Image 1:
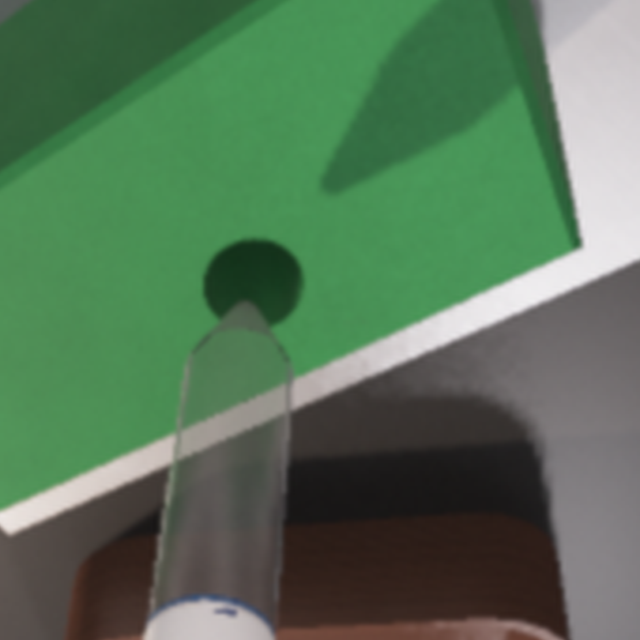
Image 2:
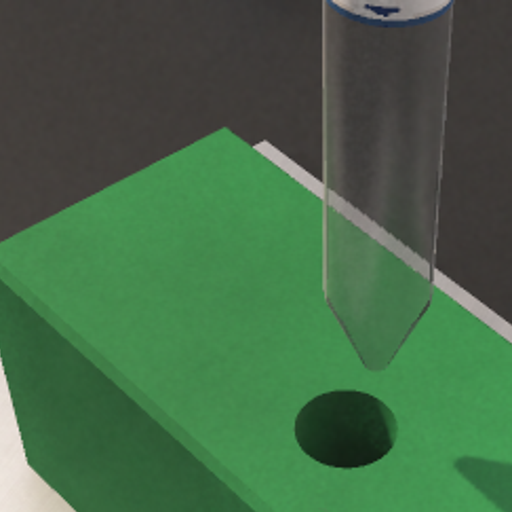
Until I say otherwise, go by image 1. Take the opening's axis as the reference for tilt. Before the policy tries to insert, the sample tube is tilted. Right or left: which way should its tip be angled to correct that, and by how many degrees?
Left, 2 degrees

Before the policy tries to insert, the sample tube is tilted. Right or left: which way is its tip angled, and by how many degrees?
Right, 2 degrees

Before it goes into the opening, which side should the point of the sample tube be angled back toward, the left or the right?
It should be angled back toward the left.

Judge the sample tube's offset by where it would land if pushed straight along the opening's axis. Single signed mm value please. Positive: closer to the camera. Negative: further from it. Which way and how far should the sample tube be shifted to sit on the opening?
-4

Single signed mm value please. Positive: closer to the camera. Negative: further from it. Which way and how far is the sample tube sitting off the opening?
4

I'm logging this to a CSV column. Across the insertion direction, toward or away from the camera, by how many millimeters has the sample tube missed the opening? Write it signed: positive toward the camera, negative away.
4

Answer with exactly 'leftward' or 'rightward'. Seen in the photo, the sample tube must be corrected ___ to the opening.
rightward
